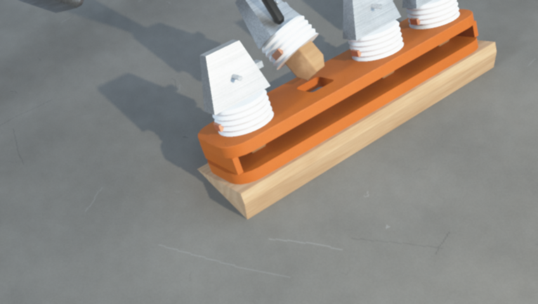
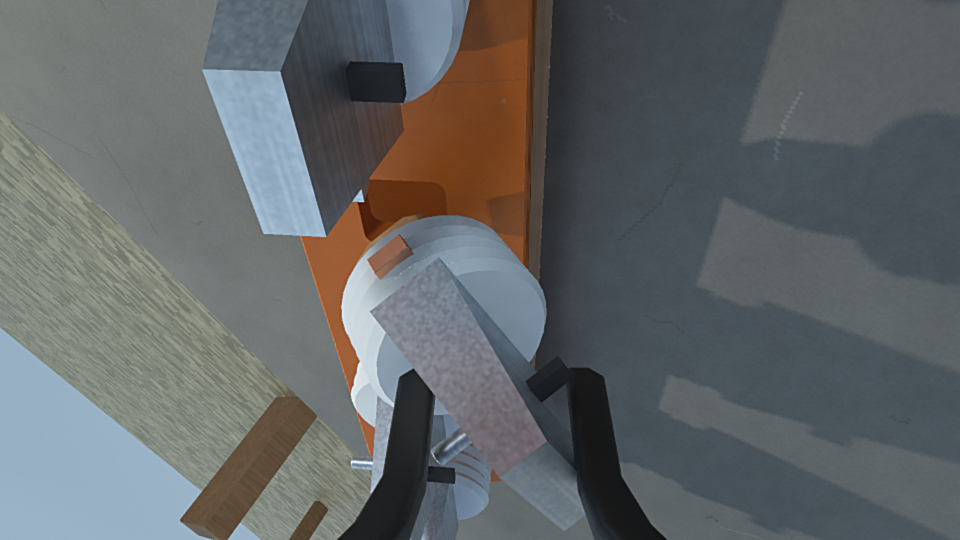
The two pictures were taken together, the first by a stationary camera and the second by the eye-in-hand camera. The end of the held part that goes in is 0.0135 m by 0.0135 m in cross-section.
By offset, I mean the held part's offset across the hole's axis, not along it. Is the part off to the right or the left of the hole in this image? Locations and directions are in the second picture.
The right
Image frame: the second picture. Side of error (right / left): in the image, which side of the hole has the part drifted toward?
Right
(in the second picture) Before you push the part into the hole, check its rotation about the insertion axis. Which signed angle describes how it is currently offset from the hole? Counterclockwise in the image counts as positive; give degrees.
+26.2°
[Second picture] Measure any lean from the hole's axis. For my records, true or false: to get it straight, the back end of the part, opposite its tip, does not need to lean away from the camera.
False
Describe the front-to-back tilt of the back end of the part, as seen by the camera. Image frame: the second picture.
Leaning toward the camera
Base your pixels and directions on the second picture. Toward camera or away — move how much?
2.3 mm toward the camera.
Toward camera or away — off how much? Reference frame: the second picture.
2.3 mm away from the camera.
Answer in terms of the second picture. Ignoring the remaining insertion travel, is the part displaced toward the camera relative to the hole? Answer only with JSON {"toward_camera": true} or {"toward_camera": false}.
{"toward_camera": false}
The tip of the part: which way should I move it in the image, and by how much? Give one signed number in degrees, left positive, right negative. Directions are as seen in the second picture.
-26.4°
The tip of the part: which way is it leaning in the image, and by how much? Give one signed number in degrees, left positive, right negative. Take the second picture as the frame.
26.4°
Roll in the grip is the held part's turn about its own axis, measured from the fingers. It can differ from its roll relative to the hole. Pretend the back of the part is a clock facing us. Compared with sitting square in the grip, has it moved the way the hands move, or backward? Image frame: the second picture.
It has moved backward, 28.6°.
